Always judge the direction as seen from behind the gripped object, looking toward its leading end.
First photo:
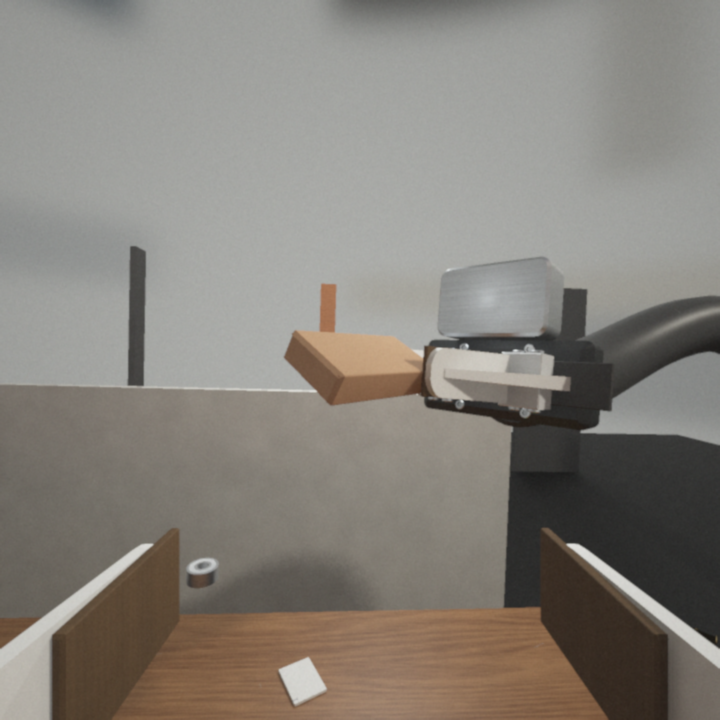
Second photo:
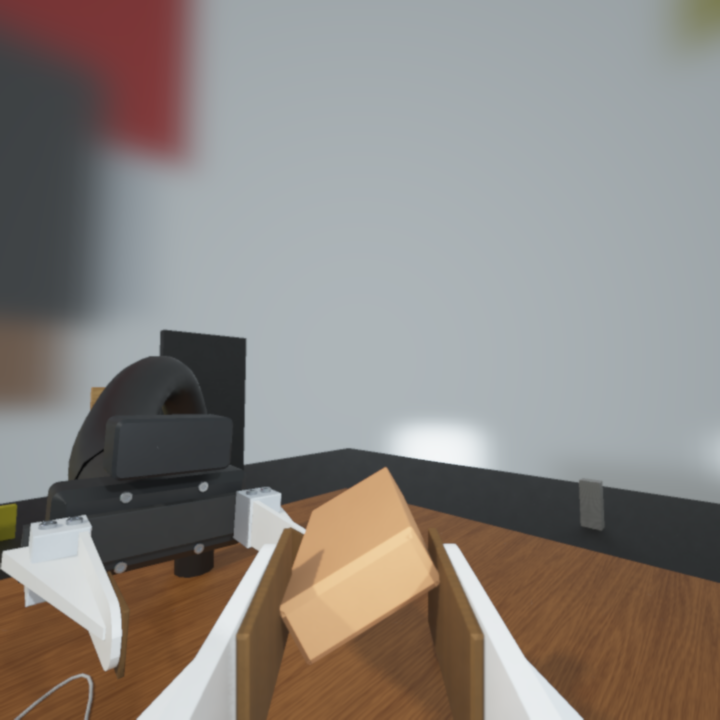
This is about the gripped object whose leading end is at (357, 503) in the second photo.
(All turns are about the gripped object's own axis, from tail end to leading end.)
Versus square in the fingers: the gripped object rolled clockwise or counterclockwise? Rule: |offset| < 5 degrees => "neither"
Counterclockwise
